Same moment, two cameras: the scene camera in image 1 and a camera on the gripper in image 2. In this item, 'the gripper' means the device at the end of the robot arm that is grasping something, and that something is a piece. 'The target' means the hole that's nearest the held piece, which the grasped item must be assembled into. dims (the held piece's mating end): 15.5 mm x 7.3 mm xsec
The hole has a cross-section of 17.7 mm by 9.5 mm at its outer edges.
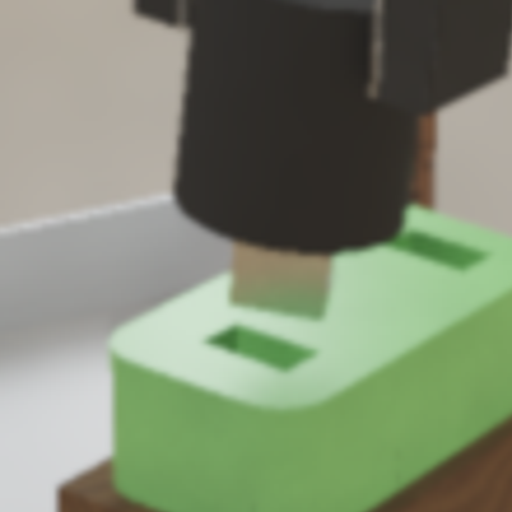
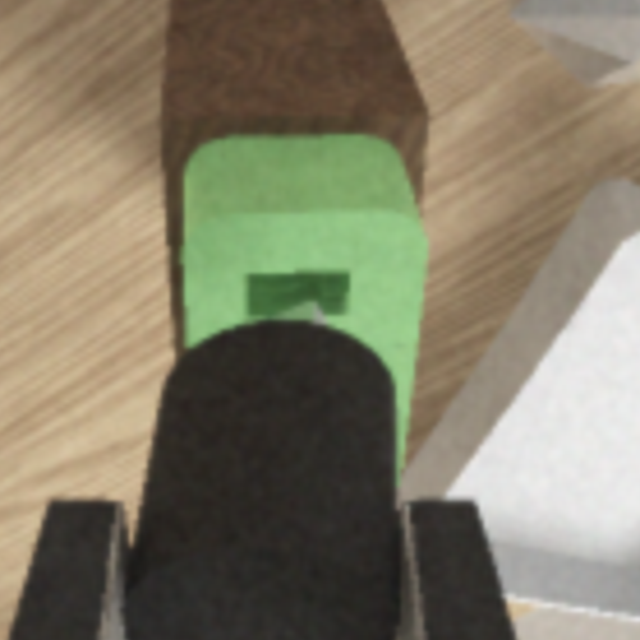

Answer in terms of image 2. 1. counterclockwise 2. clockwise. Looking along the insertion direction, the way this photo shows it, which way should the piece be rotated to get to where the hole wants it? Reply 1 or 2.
2
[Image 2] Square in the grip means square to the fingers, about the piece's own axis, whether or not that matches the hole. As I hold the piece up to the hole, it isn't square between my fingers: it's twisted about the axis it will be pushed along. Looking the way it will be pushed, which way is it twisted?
Counterclockwise
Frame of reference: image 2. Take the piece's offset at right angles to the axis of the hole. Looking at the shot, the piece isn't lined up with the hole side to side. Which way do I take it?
Right
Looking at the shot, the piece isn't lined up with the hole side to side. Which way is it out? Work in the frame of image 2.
Left
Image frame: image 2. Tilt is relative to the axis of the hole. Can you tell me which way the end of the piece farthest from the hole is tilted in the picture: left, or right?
Left
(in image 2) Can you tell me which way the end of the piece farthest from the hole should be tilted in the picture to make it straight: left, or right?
Right
